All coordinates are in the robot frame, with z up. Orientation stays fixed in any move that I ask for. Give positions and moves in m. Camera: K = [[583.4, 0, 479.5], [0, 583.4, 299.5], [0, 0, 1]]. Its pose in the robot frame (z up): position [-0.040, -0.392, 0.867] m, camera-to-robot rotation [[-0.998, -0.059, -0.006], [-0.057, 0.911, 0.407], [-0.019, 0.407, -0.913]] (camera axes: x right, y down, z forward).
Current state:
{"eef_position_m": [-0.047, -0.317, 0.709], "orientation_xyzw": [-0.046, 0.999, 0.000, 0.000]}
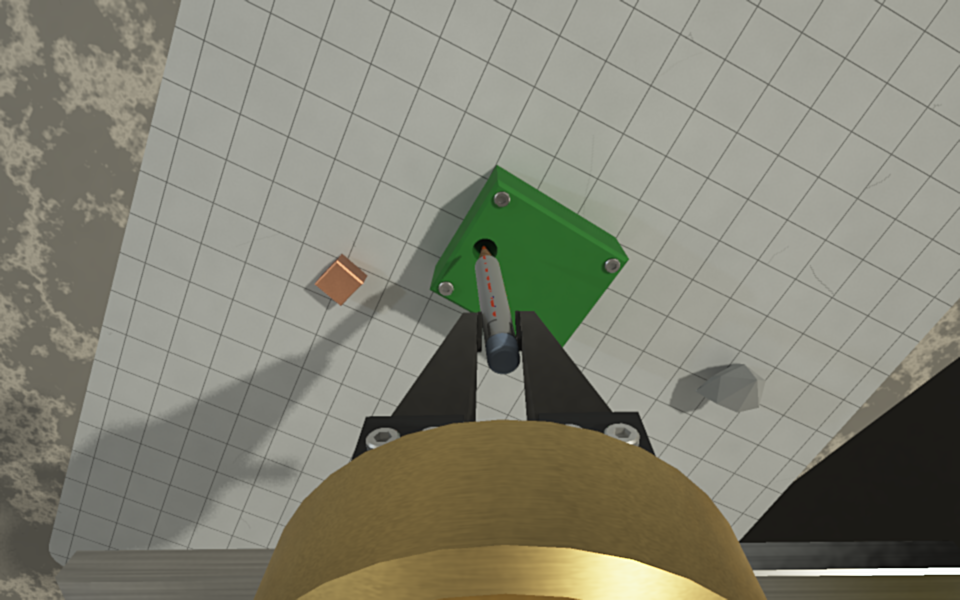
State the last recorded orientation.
[-0.046, 0.999, 0.000, 0.000]
